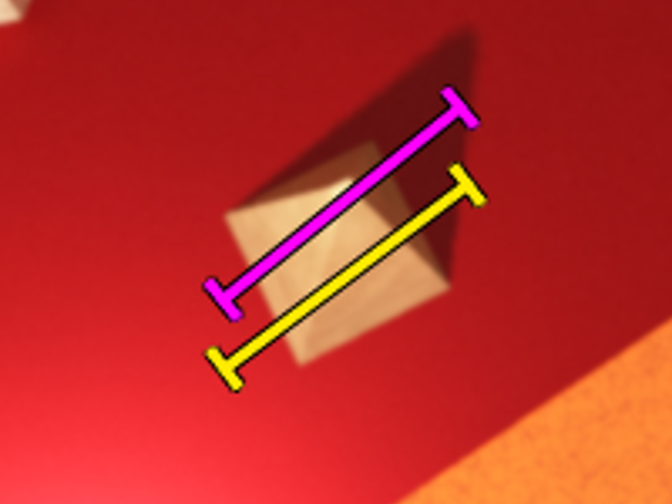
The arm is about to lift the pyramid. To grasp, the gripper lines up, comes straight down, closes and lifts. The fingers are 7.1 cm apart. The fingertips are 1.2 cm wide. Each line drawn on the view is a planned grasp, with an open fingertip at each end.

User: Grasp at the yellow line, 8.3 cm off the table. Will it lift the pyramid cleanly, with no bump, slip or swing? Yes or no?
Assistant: No
